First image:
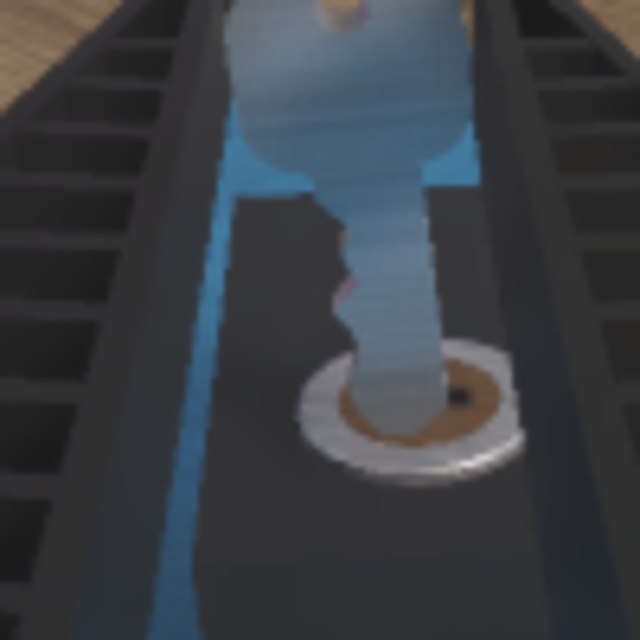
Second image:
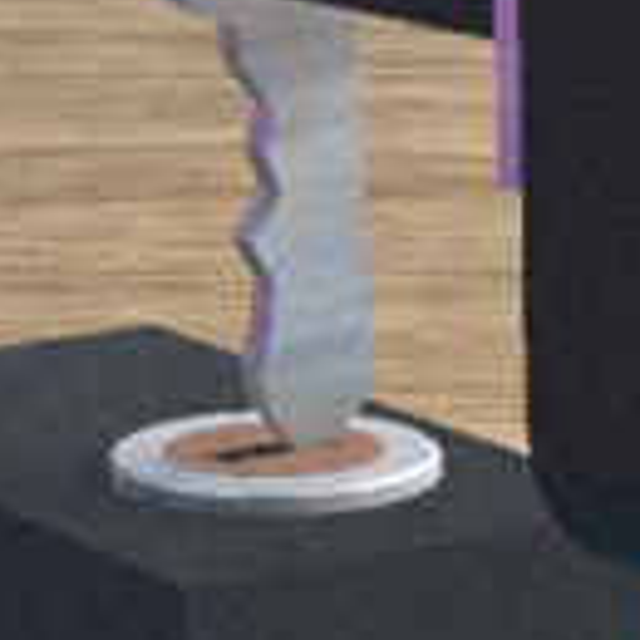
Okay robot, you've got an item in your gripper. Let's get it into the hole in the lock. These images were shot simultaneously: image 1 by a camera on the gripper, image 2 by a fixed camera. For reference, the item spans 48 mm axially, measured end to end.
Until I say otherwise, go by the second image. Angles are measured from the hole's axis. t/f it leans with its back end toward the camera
true
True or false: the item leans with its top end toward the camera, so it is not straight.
True
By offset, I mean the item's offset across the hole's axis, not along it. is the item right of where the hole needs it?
yes
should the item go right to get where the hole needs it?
no
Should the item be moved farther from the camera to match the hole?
Yes
